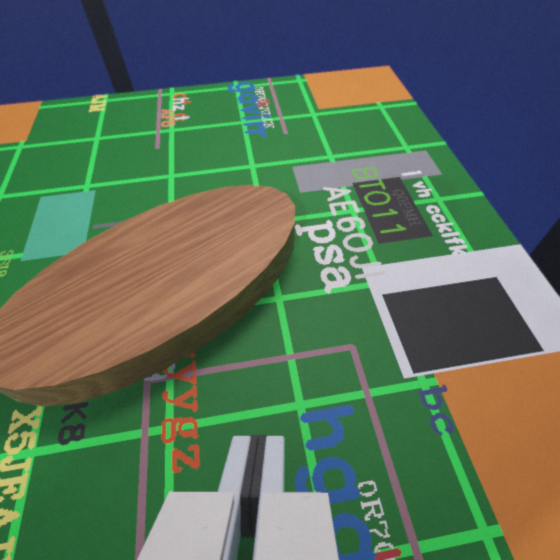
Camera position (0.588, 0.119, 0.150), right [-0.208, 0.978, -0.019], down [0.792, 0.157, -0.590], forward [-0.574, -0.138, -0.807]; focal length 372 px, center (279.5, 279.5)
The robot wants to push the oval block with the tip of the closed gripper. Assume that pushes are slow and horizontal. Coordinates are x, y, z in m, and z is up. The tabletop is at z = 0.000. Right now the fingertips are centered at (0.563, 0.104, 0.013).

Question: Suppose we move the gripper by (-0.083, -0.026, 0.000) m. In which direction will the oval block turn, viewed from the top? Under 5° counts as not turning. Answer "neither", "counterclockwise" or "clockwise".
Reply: counterclockwise
